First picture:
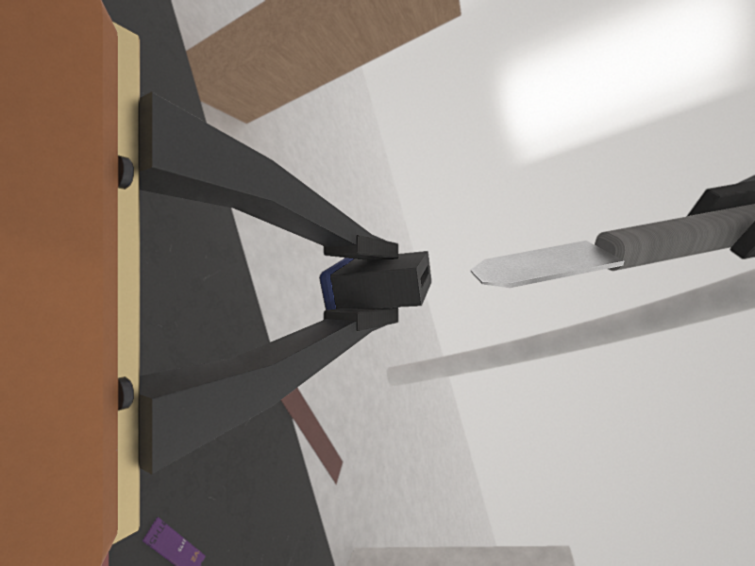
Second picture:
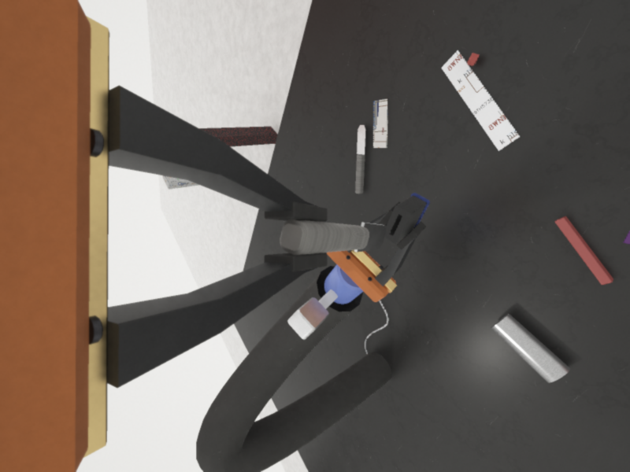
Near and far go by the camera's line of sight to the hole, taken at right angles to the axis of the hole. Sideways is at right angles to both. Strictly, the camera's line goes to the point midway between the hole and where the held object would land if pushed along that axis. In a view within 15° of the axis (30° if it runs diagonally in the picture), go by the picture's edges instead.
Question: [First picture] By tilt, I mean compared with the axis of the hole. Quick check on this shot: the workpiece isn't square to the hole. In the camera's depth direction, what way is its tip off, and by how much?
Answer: Toward the camera, 25°

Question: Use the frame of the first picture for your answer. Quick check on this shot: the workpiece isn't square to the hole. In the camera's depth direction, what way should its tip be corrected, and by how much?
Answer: Away from the camera, 25°

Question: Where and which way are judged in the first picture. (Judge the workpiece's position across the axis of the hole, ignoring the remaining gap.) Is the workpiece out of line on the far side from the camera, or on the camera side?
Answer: On the camera side, 3 mm.

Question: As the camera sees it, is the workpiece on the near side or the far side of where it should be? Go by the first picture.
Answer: the near side

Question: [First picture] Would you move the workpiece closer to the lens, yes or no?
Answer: No

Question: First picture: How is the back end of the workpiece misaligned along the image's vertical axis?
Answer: Tilted up

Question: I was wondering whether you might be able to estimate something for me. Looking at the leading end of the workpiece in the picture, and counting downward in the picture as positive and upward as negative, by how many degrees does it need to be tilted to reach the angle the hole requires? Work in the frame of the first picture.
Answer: -6°

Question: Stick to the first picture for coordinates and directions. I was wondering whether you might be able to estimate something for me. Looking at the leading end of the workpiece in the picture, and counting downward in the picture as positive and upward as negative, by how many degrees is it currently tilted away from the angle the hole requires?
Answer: +6°

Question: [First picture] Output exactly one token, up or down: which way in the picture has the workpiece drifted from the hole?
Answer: down

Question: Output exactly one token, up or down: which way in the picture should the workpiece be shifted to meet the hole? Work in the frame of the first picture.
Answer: up
